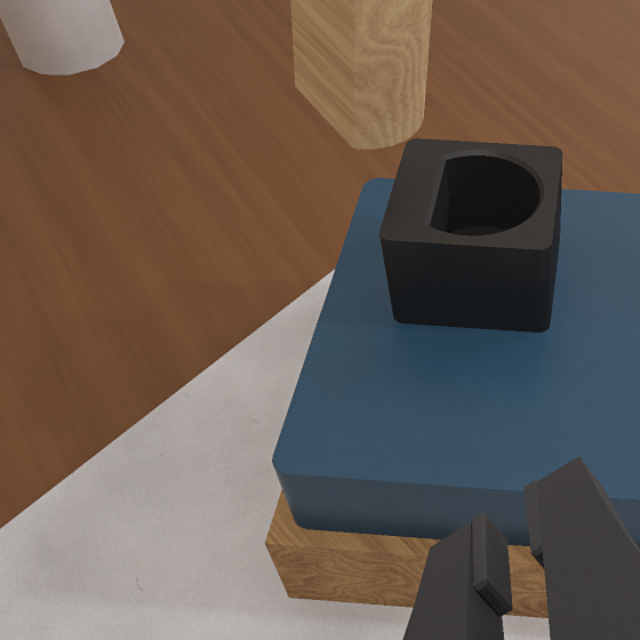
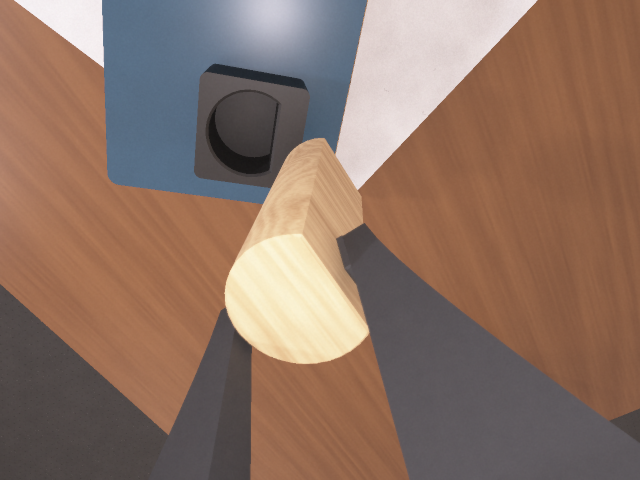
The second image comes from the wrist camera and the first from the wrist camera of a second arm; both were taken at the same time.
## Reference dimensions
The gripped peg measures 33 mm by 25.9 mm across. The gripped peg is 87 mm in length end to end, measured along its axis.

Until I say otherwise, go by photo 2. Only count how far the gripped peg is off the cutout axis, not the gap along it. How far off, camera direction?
16 mm too far from the camera.

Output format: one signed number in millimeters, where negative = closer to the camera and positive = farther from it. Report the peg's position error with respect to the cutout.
16

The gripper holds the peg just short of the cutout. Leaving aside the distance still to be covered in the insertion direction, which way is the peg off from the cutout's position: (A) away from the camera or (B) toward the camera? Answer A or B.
A

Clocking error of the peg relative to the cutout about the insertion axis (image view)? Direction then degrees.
CCW 43.5 deg

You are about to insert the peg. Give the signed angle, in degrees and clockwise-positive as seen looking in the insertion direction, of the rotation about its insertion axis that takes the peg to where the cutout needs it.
+43.5°

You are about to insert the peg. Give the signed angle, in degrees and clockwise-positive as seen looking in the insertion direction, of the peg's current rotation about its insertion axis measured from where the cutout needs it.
-43.5°

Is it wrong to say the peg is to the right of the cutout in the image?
No

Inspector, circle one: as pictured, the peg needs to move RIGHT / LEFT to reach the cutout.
Left

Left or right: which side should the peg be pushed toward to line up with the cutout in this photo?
left

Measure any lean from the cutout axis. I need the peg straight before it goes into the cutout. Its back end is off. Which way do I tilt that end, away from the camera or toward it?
Away from the camera.

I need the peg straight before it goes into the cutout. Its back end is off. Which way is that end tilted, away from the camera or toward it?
Toward the camera.

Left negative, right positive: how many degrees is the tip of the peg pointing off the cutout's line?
8.9°
